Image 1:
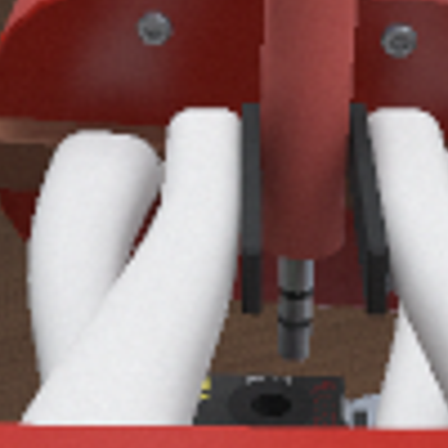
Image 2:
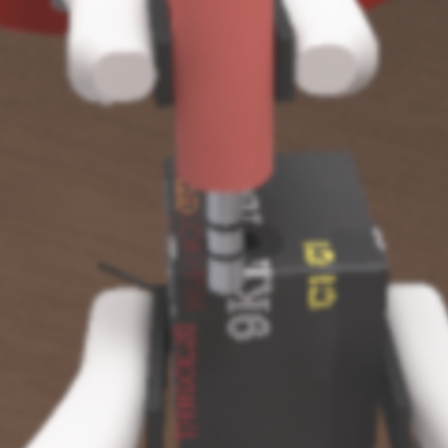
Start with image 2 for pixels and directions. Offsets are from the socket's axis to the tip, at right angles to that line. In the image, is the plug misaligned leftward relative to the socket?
Yes
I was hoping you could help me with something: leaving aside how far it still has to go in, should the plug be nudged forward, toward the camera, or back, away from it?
back
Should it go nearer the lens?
No
